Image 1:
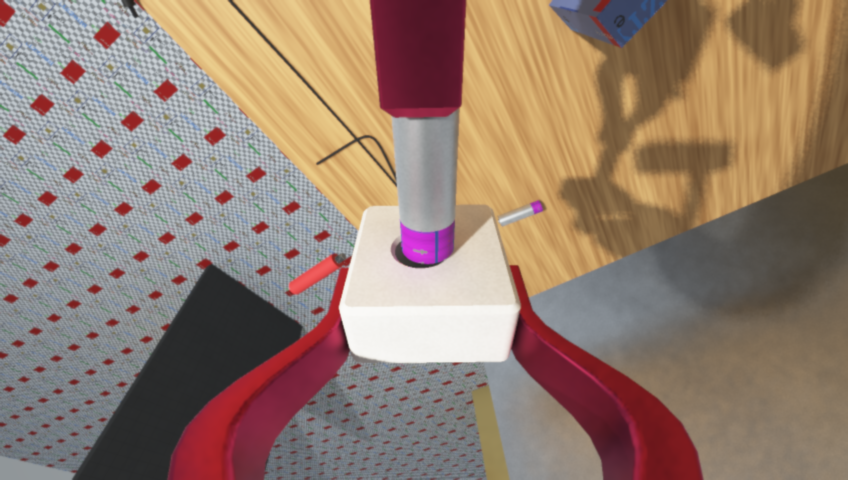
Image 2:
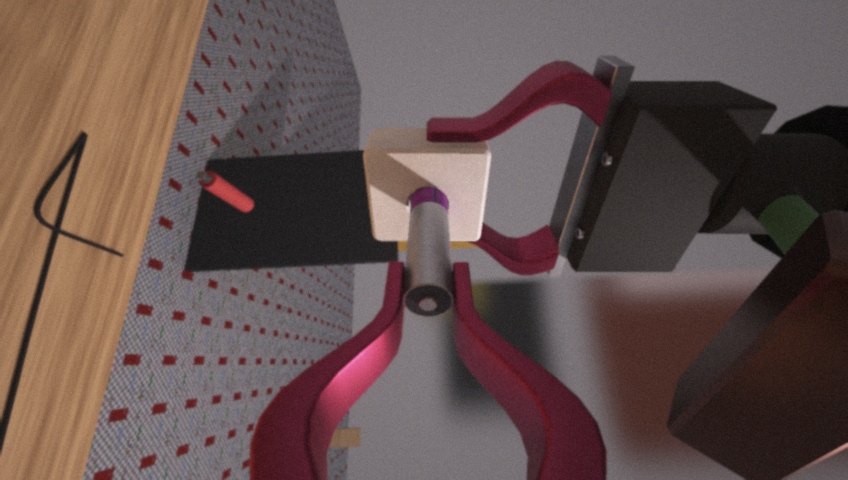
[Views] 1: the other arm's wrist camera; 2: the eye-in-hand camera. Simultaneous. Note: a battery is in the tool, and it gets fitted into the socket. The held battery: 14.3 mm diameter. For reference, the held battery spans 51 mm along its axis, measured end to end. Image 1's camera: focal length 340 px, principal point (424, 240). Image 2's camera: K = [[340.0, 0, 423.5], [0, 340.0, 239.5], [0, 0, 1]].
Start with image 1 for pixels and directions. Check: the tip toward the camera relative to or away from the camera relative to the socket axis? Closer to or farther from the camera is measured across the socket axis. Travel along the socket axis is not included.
toward
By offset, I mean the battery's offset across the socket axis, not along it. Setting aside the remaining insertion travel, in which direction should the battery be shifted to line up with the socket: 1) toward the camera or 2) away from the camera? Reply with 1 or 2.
2
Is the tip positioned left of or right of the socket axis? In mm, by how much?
right, 2 mm
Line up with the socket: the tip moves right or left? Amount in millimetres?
left, 2 mm
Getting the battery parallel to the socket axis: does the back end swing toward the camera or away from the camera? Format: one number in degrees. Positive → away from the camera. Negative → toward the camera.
0
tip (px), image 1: (427, 247)
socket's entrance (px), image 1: (421, 247)
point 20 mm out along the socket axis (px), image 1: (419, 183)
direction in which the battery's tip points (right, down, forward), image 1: [0.02, 0.79, 0.61]
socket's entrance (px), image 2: (427, 205)
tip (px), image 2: (429, 202)
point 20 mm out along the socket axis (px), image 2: (426, 237)
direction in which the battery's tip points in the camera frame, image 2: [0.02, -0.63, 0.77]
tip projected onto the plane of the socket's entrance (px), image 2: (429, 201)
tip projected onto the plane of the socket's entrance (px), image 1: (427, 249)
